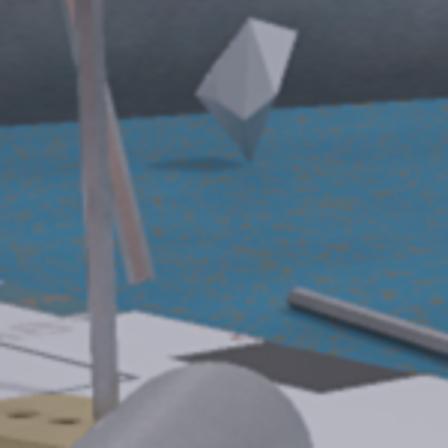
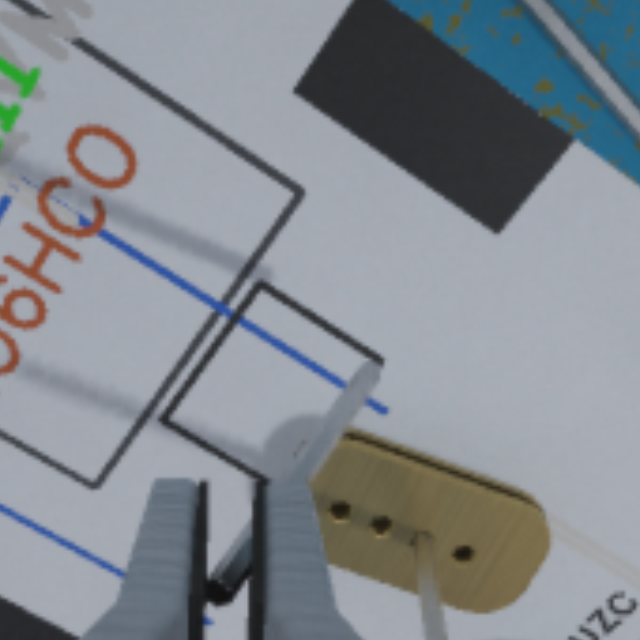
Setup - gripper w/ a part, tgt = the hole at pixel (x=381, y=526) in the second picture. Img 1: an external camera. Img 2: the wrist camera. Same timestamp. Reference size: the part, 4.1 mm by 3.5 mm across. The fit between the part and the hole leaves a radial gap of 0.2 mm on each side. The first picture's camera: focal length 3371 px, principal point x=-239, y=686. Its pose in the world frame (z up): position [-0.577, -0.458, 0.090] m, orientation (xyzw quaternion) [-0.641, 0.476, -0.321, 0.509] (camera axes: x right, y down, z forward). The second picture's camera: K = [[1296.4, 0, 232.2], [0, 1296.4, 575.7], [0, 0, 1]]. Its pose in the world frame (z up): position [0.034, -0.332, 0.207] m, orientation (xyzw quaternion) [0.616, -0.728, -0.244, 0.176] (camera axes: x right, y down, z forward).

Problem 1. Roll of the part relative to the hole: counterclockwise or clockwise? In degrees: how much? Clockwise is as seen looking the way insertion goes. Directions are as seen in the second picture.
Unclear from this view: somewhere between 4° clockwise and 47° counterclockwise. A closer look or another angle would help.
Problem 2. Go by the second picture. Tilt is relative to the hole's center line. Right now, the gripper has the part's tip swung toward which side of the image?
Right
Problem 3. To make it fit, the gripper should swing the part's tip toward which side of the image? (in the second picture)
Left
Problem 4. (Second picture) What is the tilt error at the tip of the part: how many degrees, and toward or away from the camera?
9° away from the camera
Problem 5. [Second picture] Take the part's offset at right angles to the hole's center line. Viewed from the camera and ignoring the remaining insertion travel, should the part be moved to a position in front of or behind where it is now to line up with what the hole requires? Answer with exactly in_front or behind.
behind
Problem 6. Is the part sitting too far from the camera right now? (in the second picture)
No
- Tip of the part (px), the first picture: x=142, y=281
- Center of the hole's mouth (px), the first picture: x=64, y=421
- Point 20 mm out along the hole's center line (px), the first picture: x=57, y=286
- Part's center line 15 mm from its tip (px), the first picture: x=119, y=187
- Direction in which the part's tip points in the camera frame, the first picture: [0.24, 0.97, 0.04]
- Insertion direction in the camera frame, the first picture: [0.07, 0.96, 0.27]
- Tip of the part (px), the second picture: x=371, y=370
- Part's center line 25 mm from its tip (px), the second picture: x=336, y=421
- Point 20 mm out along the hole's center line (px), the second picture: x=386, y=584
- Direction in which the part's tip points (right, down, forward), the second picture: [0.31, -0.45, 0.84]
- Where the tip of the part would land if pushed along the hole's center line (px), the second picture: x=368, y=338
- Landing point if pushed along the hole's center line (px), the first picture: x=145, y=366
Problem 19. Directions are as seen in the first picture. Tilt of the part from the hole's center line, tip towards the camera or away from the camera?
Towards
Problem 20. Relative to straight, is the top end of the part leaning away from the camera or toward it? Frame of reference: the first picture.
It leans 12 degrees away from the camera.
